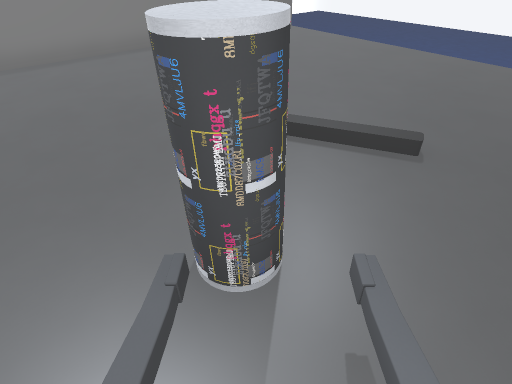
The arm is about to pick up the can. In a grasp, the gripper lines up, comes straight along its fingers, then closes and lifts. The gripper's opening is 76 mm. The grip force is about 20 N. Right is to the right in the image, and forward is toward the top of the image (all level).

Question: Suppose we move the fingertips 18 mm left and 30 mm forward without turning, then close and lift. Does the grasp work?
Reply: Yes.
